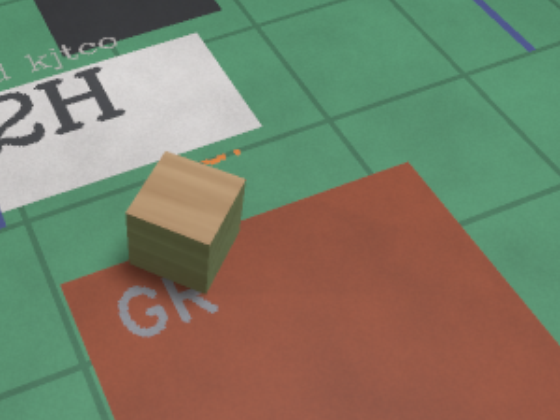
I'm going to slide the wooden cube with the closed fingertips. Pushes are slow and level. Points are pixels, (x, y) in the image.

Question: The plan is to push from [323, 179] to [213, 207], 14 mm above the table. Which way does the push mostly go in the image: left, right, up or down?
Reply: left

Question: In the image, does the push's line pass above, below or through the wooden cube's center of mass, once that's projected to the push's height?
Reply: Through it

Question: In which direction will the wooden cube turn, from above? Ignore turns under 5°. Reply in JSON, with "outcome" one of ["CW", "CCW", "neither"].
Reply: {"outcome": "neither"}
